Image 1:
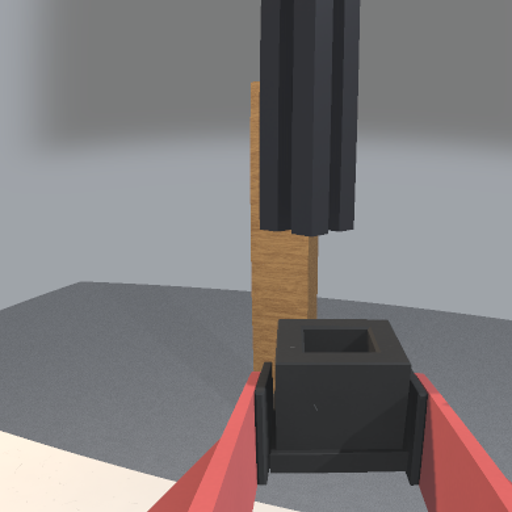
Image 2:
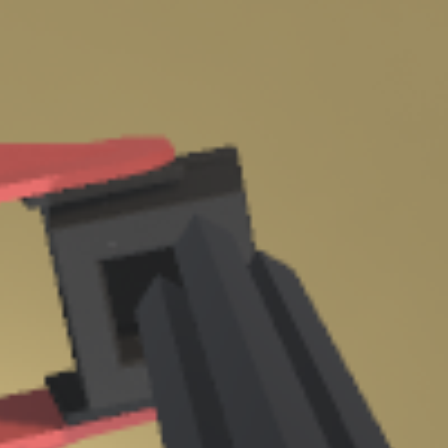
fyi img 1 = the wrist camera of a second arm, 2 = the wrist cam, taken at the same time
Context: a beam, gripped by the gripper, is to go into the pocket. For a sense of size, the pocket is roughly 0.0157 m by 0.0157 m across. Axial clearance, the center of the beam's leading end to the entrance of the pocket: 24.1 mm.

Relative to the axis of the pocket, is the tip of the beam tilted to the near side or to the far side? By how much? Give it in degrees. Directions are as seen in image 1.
0.0°

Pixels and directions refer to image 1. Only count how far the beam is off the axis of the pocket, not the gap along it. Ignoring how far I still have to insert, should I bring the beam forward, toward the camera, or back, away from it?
I should bring it forward.

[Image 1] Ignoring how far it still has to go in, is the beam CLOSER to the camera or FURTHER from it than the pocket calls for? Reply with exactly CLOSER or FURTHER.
FURTHER
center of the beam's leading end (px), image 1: (307, 229)
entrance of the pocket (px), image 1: (338, 338)
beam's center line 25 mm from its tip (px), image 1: (308, 118)
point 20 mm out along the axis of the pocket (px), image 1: (341, 252)
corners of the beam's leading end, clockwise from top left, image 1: (259, 229), (303, 222), (353, 229), (311, 237)
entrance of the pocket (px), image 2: (165, 302)
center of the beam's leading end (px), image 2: (214, 289)
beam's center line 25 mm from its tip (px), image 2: (234, 344)
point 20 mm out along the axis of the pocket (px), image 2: (175, 342)
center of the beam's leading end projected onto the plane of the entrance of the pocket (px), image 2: (198, 245)
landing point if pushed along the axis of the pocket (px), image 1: (305, 329)

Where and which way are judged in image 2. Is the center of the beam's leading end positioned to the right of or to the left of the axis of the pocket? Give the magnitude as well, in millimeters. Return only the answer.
right, 6.9 mm
